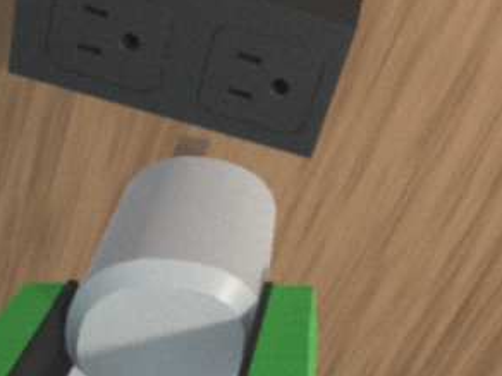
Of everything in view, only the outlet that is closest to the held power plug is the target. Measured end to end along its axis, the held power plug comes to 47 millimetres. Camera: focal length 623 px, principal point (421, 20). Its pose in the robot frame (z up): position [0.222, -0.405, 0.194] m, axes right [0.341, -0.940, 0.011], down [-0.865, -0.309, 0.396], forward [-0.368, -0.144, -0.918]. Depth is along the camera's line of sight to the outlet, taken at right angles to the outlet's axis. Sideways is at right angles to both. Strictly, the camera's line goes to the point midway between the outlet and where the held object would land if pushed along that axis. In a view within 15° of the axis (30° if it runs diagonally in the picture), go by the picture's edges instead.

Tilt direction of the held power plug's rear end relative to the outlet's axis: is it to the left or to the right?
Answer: right
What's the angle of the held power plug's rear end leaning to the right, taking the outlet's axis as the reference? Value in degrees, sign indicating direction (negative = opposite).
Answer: 5.9
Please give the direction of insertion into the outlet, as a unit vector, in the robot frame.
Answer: [0.00, 0.00, -1.00]
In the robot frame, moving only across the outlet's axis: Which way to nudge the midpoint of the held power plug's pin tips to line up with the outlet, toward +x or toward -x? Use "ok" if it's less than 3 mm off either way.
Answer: -x
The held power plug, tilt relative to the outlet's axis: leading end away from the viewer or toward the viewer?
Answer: away
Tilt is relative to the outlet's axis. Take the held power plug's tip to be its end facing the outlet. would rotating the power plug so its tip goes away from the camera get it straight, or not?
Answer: no
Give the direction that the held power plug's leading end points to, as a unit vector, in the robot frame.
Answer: [-0.06, 0.11, -0.99]
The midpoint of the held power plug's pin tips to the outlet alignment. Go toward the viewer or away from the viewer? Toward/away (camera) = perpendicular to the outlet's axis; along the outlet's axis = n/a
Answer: away
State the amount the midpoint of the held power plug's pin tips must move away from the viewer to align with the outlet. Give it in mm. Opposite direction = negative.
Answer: 6.1
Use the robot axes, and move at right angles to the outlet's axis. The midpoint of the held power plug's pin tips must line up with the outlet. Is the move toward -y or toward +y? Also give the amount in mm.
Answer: -y, 0.6 mm
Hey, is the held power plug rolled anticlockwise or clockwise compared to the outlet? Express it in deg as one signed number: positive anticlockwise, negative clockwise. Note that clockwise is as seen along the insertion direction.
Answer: 1.9
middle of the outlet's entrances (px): (260, 81)
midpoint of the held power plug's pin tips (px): (213, 167)
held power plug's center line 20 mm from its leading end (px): (195, 228)
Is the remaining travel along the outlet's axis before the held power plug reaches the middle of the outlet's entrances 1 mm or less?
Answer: no
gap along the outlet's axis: 50.2 mm
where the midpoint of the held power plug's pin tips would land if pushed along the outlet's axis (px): (263, 63)
